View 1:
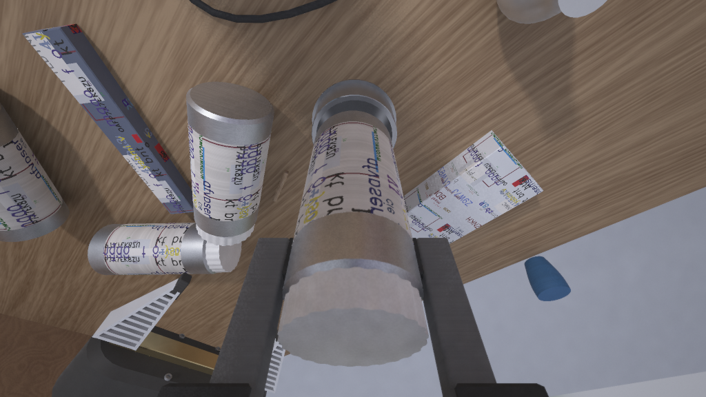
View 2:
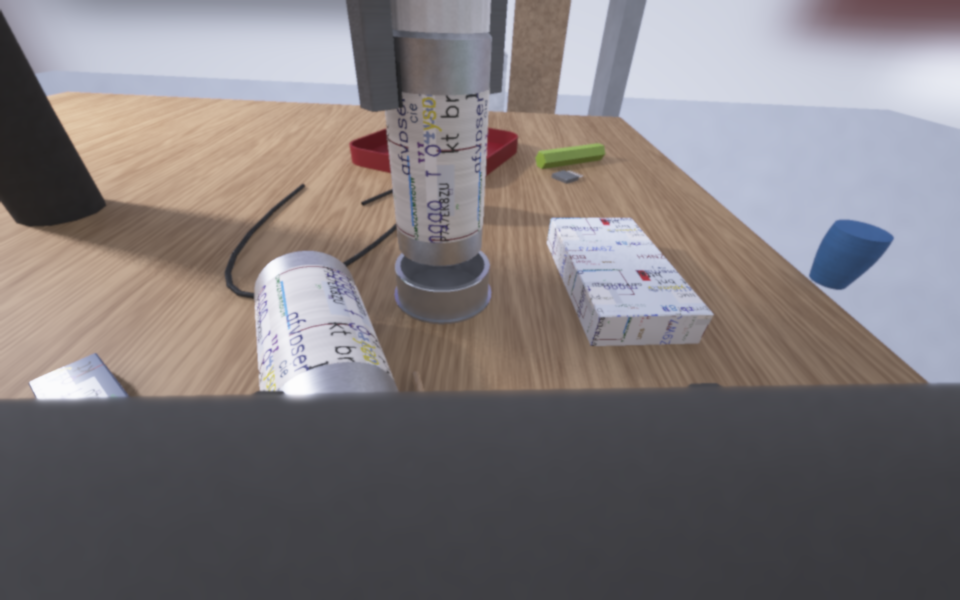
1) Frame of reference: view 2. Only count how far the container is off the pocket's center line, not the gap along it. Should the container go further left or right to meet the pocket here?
right
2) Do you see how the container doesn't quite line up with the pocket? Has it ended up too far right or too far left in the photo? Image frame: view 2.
It's ended up too far left.
